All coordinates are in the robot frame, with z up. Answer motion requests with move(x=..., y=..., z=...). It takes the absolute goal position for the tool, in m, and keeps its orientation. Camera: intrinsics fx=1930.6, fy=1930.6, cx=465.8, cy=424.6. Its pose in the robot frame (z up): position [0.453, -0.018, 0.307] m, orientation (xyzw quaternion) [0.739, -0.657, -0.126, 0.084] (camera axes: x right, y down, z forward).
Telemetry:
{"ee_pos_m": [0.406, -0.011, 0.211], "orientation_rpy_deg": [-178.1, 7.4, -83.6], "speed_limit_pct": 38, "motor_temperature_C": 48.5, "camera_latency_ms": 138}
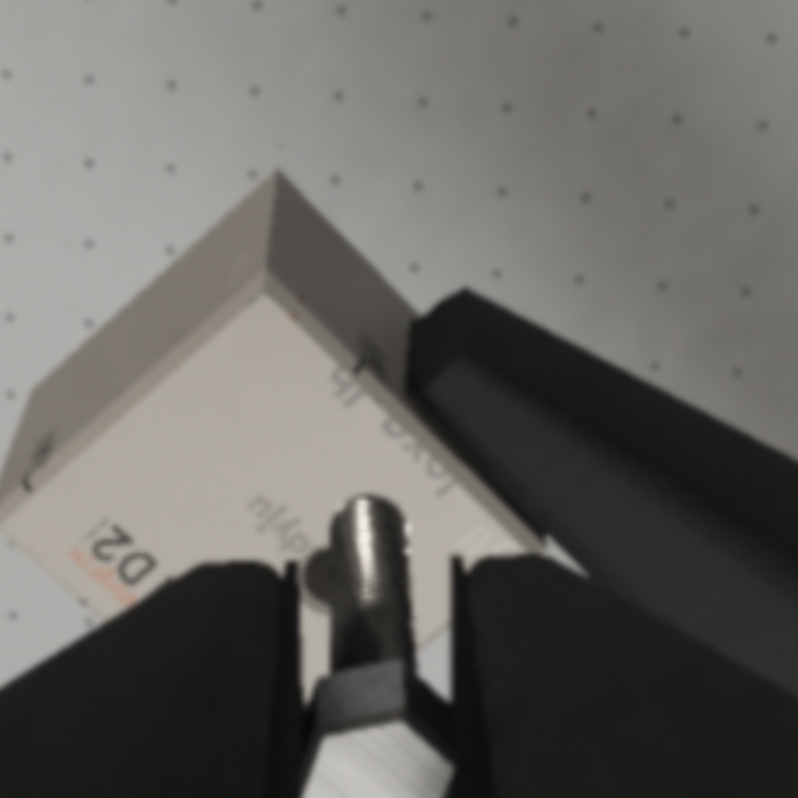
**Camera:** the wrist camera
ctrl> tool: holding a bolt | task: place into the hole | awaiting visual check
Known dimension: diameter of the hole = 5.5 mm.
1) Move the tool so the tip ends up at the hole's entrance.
move(x=0.389, y=-0.006, z=0.180)
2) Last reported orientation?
[-178.1, 7.4, -83.6]
